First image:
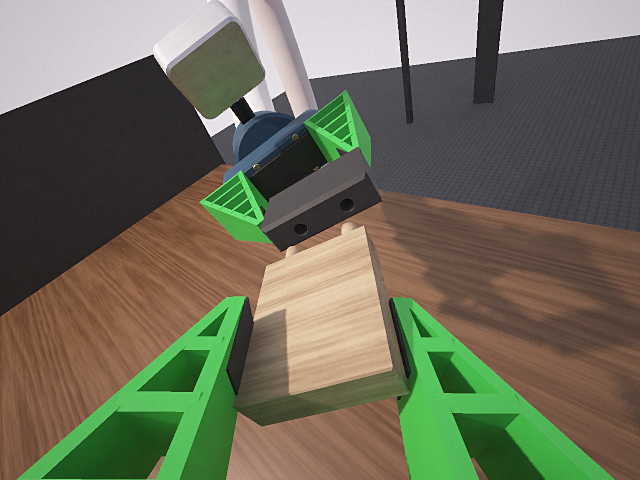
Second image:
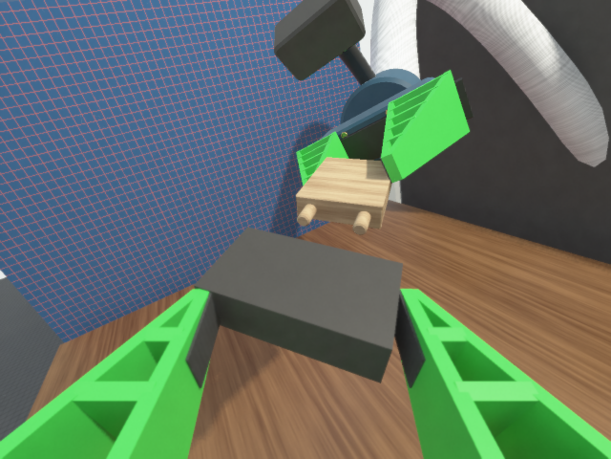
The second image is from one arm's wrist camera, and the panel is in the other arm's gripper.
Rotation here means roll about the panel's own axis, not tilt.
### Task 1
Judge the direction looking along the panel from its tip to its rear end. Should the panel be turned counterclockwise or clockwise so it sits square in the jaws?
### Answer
Counterclockwise

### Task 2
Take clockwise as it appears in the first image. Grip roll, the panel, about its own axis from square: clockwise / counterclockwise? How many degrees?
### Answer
Counterclockwise, 28 degrees

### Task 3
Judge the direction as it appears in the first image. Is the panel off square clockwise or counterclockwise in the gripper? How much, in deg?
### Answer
Counterclockwise, 28 degrees

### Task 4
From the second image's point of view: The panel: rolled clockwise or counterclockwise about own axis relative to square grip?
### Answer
Clockwise
